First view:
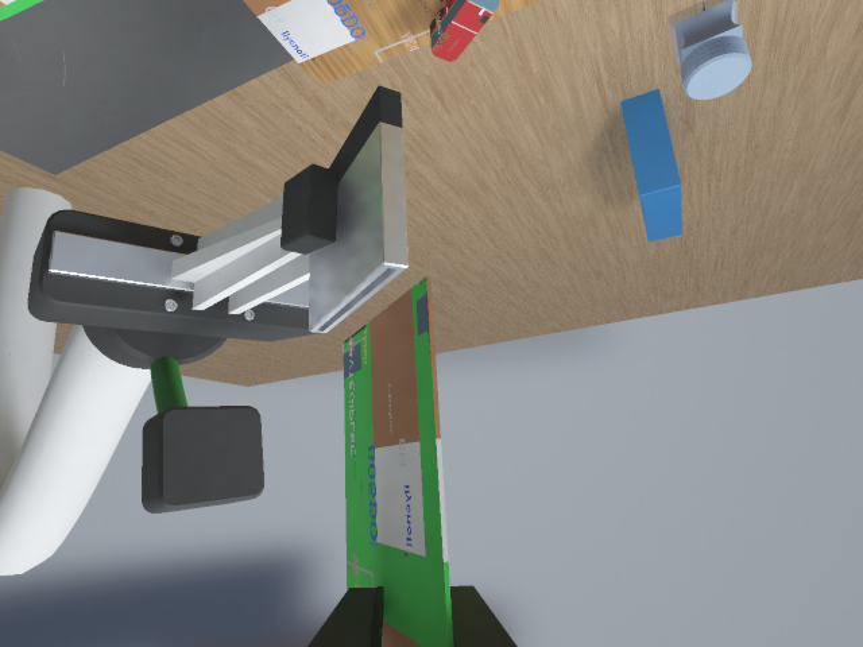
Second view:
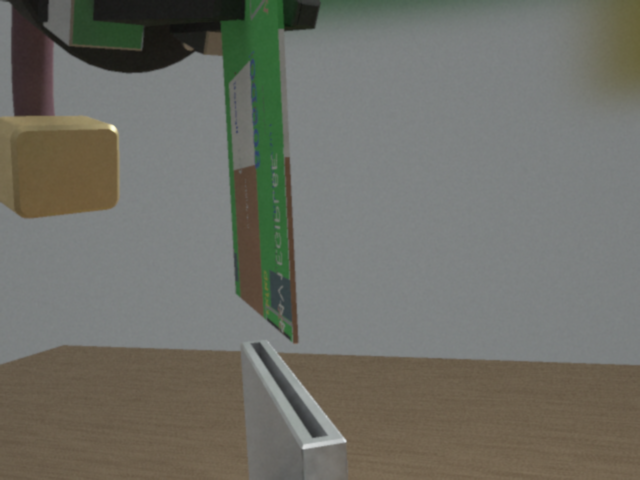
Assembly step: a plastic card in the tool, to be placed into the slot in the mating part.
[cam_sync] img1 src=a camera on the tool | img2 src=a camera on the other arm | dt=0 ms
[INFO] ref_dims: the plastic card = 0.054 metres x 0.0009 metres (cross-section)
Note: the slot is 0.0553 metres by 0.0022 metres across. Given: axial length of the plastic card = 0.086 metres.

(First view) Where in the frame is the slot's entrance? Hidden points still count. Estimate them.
[349, 305]
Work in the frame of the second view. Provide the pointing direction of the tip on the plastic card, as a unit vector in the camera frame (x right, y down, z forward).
[0.04, 1.00, 0.09]
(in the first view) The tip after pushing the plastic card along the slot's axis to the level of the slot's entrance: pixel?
[377, 282]
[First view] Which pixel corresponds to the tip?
[378, 314]
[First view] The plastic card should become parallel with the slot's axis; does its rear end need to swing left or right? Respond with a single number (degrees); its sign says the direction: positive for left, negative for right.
0
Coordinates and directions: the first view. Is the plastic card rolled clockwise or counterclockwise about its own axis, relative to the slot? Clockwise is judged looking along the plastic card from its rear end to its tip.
Counterclockwise
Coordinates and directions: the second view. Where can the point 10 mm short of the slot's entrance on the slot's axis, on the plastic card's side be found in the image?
[276, 321]
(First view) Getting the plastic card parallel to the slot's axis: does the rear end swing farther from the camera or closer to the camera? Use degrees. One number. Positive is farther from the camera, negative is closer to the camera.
0
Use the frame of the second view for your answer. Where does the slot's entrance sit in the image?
[279, 378]
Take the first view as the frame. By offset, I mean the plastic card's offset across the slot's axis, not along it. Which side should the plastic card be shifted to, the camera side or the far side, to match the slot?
The far side, 17.1 mm.
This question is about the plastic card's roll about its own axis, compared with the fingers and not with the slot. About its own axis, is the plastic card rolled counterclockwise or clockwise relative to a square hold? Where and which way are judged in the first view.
Clockwise
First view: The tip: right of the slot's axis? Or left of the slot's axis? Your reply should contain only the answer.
Right
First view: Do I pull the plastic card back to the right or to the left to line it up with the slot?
left
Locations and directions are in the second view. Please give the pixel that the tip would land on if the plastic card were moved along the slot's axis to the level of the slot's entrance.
[263, 352]
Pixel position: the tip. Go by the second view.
[260, 314]
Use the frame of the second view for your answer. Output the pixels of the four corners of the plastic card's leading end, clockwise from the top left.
[236, 295], [240, 295], [296, 342], [291, 342]
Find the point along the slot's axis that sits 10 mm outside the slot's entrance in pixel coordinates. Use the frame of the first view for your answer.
[350, 342]
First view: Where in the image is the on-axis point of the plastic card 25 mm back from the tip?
[382, 424]
